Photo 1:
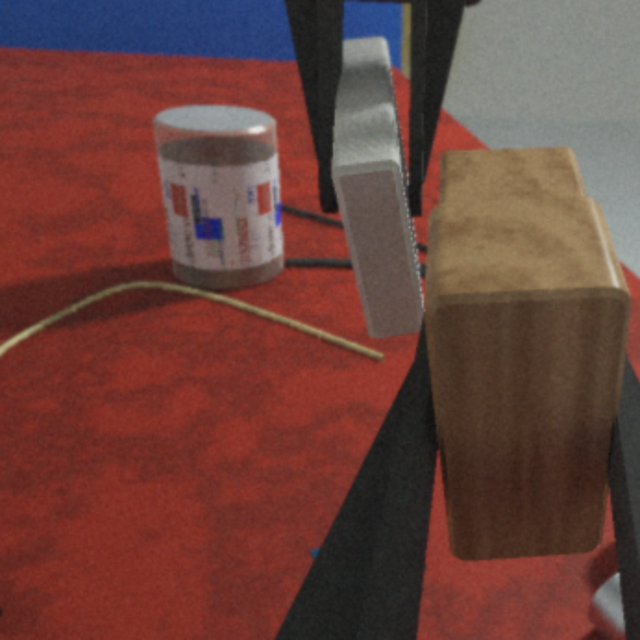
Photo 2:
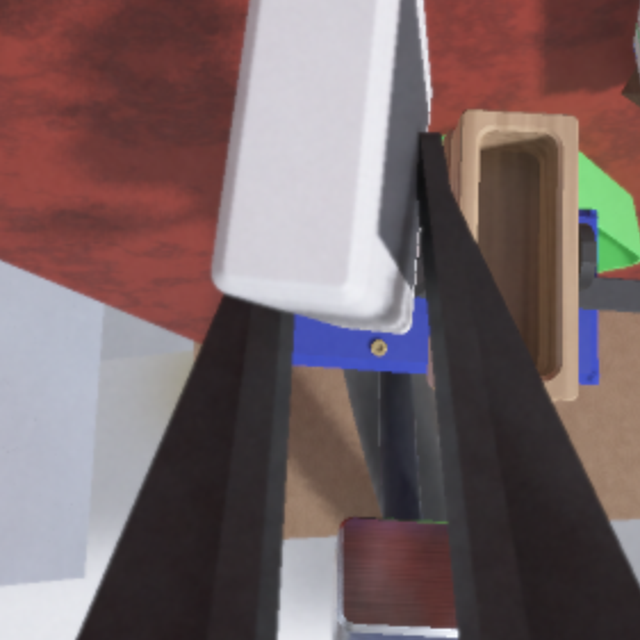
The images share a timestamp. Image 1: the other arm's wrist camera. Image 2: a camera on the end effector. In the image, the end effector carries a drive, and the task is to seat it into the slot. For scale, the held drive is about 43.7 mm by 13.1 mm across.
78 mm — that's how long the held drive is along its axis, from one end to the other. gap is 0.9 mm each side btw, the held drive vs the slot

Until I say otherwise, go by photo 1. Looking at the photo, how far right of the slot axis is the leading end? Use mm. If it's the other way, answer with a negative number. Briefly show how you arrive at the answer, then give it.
Leading end at x=383, y=261, slot at x=509, y=276
Gap along the axis ≈ 14.2 mm
Pushed straight in, it lands at x=377, y=302
Its miss has a component of 130.9 px left
Scale that way ≈ 5.22 px/mm
Offset = 130.9 / 5.22 = 25.1 mm
Answer: -25.1

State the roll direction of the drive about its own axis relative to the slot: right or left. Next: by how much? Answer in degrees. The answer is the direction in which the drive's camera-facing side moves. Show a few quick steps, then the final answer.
Across its leading end, its midline runs from x=358, y=264 to x=407, y=257
Matched to the slot, that would run from x=358, y=263 to x=407, y=258
So it's rolled about 2° left
Answer: left, 2°

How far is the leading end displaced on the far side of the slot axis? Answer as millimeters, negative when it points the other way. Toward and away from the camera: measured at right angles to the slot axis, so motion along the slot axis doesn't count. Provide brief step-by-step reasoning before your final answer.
Photo 1: leading end at x=383, y=261, slot at x=509, y=276
Photo 2: leading end at x=384, y=202, slot at x=517, y=248
Let g be the gap along the axis, d the offset away from photo 1's camera, and s the offset to the right in photo 1
s ≈ -25.1 mm
In photo 1 it looks 6.1 mm out along the axis: 0.58 g - 0.8 d - 0.13 s = 6.1
In photo 2 it looks -19.1 mm across the axis (down is positive): -0.85 d + 0.53 s = -19.1
Solving: g = 14.3 mm, d = 6.8 mm
Answer: 6.8

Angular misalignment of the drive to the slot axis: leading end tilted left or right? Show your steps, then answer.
Leading end at x=383, y=261
50 mm back along its center line: x=377, y=155
If it were straight, that would be at x=397, y=154
The difference has a component of 19.8 px left
At about 3.84 px/mm, that's 19.8 / 3.84 = 5.2 mm
Its rear end leans asin(5.2 / 50) = 6° that way, so its leading end points right
Answer: right

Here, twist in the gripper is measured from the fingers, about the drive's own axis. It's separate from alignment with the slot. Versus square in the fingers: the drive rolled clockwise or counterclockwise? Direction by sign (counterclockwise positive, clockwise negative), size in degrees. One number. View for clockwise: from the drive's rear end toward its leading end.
-7
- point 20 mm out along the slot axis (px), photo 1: x=503, y=222
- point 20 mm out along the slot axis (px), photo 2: x=539, y=233
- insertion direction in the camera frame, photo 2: [0.02, 0.25, 0.97]
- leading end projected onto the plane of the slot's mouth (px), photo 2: x=382, y=215

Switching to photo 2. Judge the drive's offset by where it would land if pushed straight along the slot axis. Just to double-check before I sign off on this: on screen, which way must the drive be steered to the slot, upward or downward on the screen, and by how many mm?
Downward, 6.3 mm

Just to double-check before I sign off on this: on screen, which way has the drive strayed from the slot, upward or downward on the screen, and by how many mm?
Upward, 6.3 mm
